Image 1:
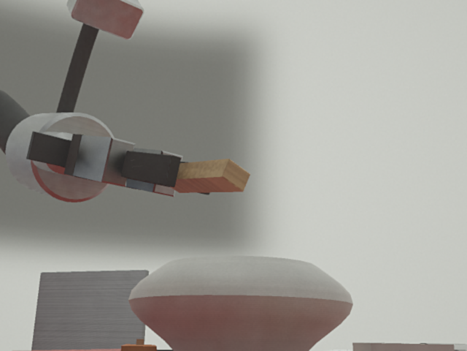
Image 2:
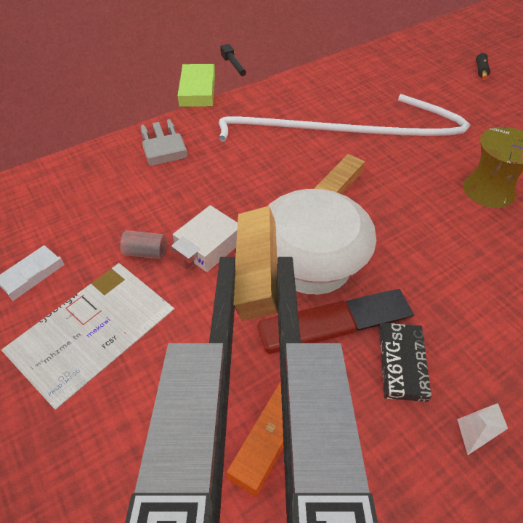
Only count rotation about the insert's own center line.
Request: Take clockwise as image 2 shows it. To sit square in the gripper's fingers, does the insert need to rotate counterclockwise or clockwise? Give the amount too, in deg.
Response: clockwise, 18.1°

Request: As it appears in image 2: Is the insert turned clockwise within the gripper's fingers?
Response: no
